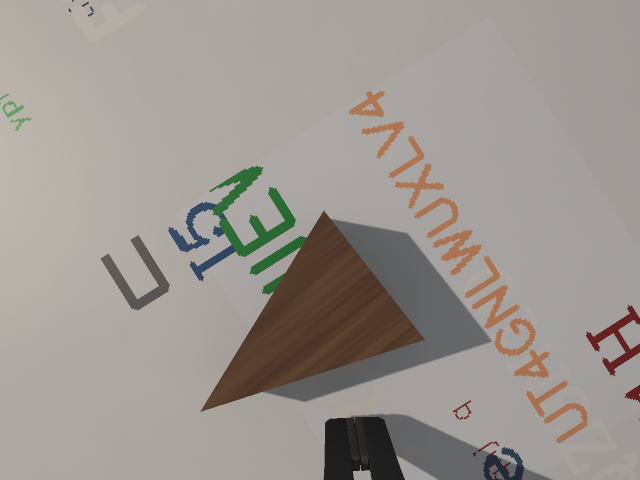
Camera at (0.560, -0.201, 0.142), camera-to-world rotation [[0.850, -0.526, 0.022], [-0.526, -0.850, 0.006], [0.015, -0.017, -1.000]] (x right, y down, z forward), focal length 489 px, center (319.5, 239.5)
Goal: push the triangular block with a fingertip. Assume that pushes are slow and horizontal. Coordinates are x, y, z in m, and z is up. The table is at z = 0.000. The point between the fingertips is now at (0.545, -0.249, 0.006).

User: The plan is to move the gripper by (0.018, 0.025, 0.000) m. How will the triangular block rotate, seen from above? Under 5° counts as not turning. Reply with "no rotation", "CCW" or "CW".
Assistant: CCW

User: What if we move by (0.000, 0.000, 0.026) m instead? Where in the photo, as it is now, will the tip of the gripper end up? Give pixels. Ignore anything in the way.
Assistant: (364, 463)
